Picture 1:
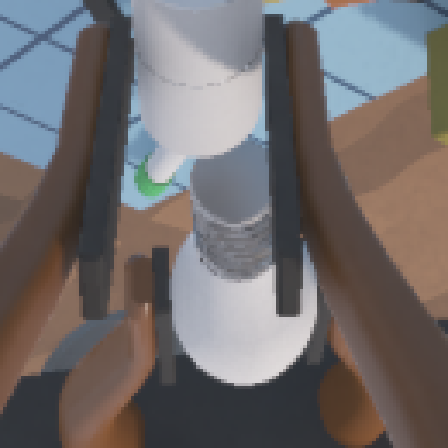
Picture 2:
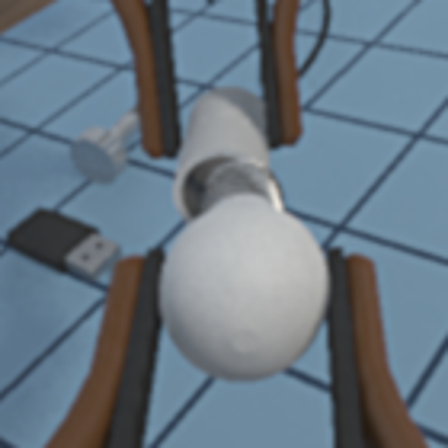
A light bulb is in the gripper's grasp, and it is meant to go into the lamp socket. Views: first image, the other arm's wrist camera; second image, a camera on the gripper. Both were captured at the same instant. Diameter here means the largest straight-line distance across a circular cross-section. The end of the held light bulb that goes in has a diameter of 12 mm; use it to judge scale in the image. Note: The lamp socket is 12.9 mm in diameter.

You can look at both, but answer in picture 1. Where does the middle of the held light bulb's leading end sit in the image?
[235, 177]

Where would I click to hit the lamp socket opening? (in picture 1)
[200, 99]

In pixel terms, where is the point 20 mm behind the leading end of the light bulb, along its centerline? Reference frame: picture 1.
[242, 270]

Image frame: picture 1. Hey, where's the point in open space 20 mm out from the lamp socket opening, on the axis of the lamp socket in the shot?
[202, 192]

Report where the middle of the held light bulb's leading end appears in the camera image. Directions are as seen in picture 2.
[242, 194]

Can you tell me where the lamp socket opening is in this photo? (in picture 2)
[221, 192]

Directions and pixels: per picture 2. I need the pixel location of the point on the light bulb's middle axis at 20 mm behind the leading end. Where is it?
[244, 267]

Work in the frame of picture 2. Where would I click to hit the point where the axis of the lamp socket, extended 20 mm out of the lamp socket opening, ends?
[212, 265]

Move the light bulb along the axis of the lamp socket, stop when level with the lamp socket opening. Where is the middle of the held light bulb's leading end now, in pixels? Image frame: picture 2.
[245, 165]

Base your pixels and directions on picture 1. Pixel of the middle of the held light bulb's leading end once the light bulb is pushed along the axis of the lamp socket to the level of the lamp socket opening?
[235, 131]

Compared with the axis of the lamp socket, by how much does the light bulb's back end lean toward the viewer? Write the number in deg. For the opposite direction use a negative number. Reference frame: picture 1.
3

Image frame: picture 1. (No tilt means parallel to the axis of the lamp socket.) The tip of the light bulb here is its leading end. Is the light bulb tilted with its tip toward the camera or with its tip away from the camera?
It's tilted 3° with its tip away from the camera.

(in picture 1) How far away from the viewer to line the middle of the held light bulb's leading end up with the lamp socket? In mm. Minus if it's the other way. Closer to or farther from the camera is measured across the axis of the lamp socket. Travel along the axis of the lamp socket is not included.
4.5

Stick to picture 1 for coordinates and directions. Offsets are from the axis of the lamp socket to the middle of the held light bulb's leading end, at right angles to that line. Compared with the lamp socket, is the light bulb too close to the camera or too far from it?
Too close

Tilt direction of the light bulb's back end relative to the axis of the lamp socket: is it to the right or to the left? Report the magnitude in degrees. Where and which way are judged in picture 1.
3° right

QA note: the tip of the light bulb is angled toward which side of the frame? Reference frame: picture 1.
Left
